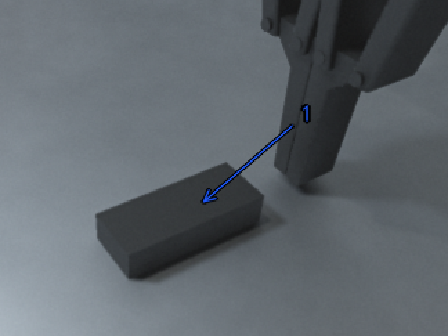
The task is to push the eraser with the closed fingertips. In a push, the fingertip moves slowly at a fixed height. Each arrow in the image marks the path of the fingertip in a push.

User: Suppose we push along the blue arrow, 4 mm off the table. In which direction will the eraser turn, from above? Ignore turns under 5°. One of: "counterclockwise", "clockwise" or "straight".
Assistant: straight
